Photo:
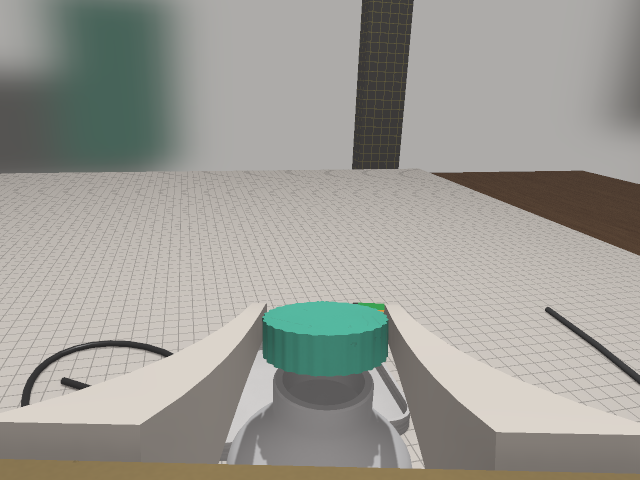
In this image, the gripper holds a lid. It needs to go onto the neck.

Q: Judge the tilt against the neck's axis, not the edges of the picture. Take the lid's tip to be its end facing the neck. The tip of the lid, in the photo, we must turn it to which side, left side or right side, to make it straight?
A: left
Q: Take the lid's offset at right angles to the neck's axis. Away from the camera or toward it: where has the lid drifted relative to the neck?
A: Toward it
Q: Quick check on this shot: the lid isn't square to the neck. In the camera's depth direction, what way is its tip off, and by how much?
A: Toward the camera, 12°
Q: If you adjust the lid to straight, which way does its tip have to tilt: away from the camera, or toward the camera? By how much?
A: Away from the camera, 12 degrees
